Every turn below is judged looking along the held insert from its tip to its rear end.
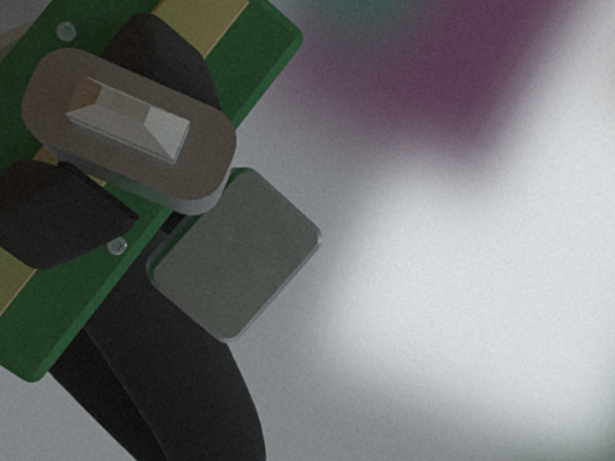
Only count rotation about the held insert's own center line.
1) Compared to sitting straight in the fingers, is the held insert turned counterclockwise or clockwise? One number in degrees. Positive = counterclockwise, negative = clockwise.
14
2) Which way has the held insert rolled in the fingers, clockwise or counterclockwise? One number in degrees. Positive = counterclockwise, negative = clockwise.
14
